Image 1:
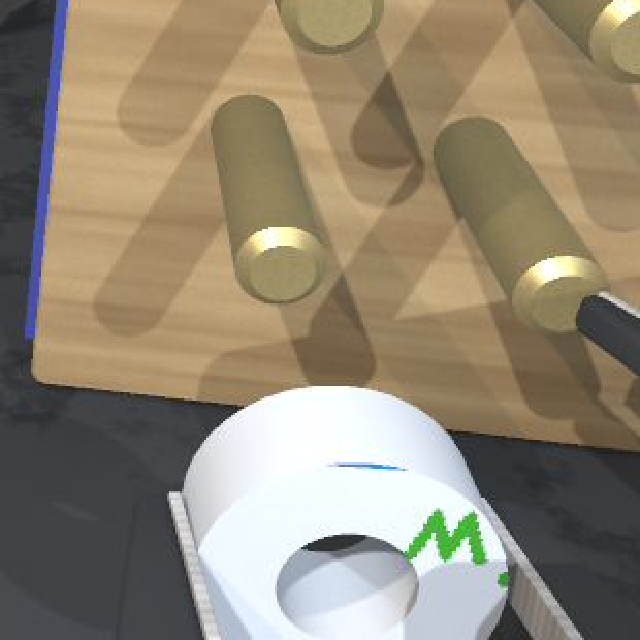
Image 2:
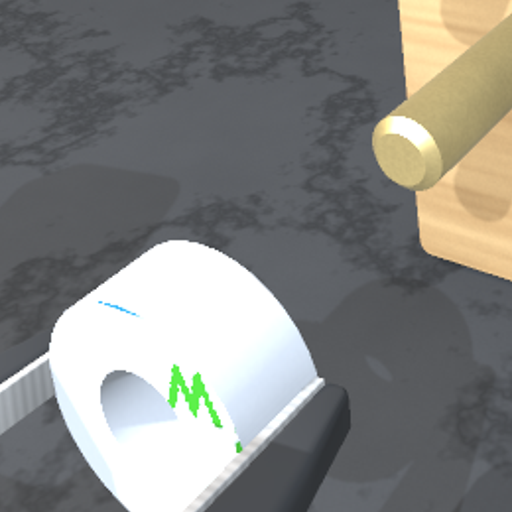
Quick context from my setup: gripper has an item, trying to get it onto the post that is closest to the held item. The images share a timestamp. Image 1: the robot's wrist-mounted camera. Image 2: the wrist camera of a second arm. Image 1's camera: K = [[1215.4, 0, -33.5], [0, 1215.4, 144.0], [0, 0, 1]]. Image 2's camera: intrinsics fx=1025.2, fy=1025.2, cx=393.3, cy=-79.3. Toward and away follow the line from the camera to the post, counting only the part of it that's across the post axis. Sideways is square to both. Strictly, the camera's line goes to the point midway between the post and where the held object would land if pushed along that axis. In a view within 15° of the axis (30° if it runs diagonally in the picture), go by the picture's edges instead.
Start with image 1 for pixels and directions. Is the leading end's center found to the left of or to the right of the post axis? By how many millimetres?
left, 1.4 mm
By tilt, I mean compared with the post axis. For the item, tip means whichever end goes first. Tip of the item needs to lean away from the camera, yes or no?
No
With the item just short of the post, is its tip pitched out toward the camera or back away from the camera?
Back away from the camera
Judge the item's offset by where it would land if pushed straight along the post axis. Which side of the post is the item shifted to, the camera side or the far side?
The far side, 4.3 mm.
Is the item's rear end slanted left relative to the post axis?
no
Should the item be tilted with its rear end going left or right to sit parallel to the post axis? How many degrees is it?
left, 2°
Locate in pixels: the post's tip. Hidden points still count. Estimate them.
(282, 273)
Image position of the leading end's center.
(323, 502)
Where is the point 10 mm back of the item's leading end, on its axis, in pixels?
(339, 562)
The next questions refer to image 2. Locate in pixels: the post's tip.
(400, 159)
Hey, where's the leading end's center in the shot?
(221, 354)
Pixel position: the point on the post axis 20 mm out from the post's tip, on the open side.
(326, 225)
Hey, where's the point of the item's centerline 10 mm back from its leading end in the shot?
(167, 403)
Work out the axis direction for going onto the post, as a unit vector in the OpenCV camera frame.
[0.54, -0.30, 0.78]
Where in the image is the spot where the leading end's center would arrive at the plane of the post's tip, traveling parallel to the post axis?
(403, 183)
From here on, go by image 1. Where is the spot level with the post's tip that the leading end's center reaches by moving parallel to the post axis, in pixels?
(278, 298)
